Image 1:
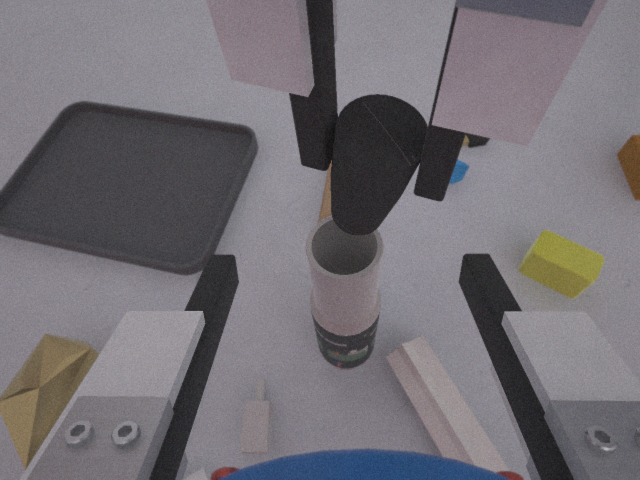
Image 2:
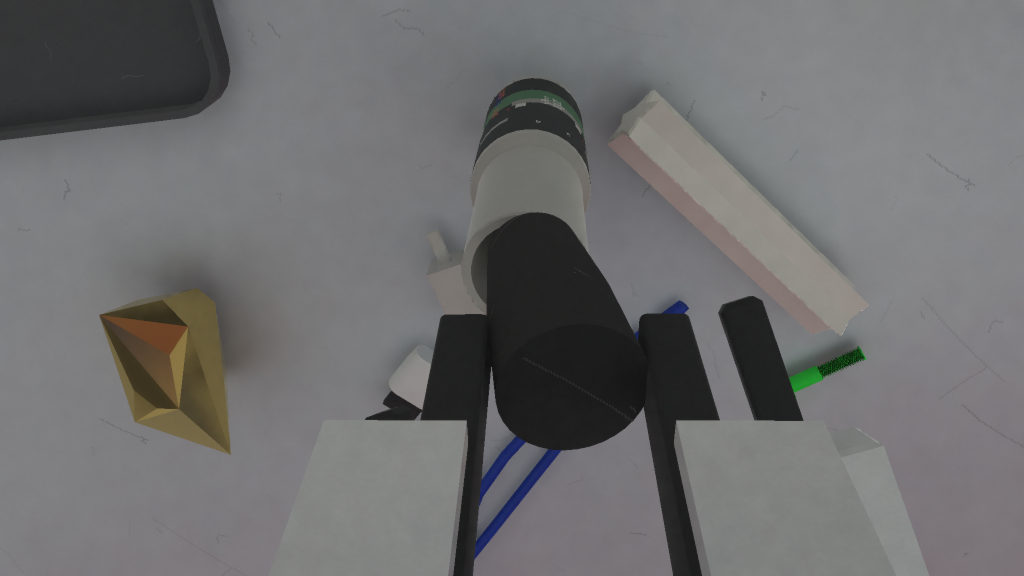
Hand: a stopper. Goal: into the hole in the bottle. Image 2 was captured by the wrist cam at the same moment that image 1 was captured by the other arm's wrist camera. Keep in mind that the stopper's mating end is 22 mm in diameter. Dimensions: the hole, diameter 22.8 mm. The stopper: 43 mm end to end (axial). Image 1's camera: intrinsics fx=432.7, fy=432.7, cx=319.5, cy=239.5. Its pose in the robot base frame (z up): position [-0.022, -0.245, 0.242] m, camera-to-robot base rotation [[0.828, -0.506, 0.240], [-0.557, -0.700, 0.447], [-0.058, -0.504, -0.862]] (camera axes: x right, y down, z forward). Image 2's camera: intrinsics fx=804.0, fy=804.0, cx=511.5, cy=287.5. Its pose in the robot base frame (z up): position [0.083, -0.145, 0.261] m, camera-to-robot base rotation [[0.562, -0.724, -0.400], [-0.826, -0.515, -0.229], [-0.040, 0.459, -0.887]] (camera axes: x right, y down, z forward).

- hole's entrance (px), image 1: (344, 245)
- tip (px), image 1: (357, 211)
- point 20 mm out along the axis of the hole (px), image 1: (343, 212)
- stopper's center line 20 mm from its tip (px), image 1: (367, 179)
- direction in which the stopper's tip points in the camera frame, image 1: [-0.07, 0.40, 0.91]
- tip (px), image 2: (533, 254)
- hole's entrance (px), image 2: (525, 272)
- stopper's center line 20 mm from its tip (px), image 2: (549, 309)
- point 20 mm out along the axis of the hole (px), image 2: (523, 320)
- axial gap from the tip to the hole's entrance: 0.94 cm
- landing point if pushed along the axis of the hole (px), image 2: (533, 234)
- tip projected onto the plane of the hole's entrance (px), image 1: (356, 226)
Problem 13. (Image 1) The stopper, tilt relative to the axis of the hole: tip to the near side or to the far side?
far side
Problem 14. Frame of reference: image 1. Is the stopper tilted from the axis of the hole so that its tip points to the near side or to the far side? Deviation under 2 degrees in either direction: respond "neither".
far side
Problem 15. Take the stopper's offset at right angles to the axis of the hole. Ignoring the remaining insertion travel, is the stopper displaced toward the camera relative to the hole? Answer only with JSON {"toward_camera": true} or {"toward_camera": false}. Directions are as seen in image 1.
{"toward_camera": false}
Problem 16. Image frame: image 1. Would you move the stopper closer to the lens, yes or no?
Yes
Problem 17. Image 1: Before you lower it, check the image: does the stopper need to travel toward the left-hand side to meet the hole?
Yes
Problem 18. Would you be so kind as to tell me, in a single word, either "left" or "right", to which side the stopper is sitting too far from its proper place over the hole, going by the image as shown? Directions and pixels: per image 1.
right
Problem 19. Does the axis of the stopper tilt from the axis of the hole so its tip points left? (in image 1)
yes
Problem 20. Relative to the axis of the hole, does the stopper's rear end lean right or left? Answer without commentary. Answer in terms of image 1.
right
